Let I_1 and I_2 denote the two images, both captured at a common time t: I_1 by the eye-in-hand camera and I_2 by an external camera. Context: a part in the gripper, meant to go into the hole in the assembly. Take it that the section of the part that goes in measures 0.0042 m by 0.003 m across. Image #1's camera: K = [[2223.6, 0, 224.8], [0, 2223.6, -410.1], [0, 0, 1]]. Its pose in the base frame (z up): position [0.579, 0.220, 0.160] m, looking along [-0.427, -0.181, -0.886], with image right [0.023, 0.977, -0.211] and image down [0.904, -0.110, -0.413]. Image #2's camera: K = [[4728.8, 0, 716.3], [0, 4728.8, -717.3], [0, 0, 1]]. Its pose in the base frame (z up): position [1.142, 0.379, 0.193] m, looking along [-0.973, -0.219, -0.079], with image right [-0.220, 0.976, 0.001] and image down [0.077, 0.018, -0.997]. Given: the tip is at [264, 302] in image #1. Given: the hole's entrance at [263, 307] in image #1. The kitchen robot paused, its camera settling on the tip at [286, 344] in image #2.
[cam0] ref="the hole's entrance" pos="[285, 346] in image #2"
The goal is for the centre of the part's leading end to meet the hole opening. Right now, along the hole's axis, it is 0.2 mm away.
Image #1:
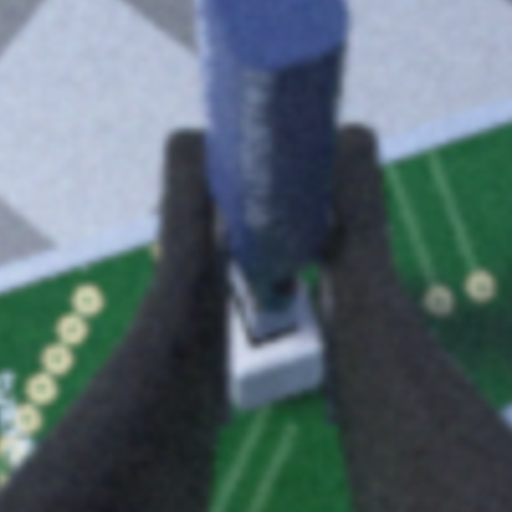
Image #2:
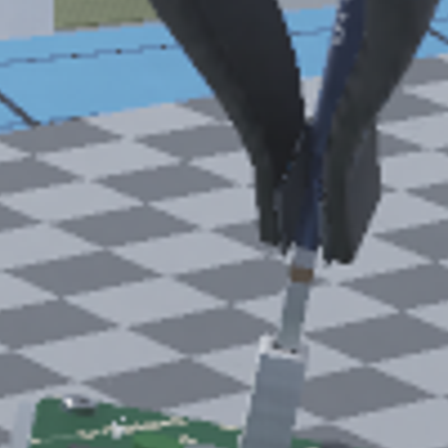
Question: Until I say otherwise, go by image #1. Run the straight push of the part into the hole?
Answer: Yes. It's lined up and straight, so slide it straight in.
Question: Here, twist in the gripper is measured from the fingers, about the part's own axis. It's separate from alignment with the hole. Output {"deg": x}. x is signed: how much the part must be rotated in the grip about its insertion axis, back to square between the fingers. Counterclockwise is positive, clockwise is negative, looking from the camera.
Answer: {"deg": -17}
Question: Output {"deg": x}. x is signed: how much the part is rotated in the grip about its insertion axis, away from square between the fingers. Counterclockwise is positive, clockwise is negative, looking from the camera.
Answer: {"deg": 17}
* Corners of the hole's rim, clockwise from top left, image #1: [228, 282], [277, 265], [299, 333], [250, 350]
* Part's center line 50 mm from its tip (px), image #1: [267, 97]
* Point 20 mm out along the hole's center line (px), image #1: [264, 242]
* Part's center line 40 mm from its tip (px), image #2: [348, 52]
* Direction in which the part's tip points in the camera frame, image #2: [-0.21, 0.98, 0.06]
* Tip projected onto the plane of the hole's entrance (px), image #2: [285, 345]
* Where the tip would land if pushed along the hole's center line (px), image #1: [264, 303]
